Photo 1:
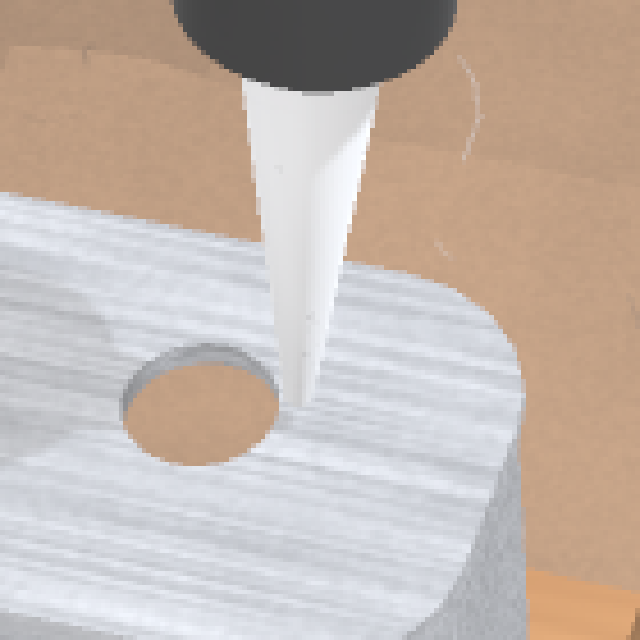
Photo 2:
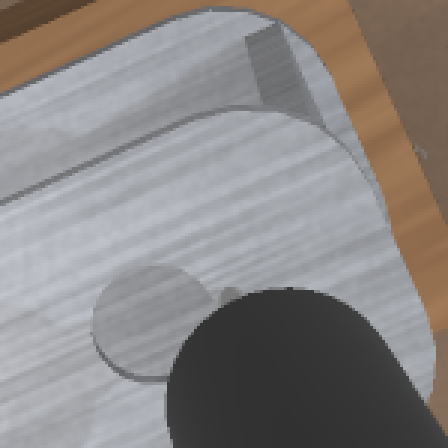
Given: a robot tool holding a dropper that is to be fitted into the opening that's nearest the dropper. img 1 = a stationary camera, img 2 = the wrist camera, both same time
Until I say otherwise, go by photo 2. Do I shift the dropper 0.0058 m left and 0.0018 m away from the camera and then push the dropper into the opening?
Not yet. Swing the dropper's back end 3° left and 5° away from the camera, pivoting on its tip. Then make that move, and slide it straight in.
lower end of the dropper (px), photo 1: (298, 395)
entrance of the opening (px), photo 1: (200, 404)
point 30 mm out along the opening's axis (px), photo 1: (147, 33)
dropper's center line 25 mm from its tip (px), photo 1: (311, 70)
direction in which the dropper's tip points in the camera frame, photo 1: [-0.08, 0.63, 0.77]
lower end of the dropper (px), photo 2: (231, 297)
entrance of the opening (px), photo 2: (154, 324)
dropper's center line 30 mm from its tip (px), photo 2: (282, 401)
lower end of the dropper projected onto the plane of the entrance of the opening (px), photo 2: (229, 287)
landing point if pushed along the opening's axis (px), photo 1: (301, 421)

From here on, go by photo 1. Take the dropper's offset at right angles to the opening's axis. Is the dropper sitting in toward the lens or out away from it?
in

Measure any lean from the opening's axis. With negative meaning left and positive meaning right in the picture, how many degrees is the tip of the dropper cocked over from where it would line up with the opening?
-6°
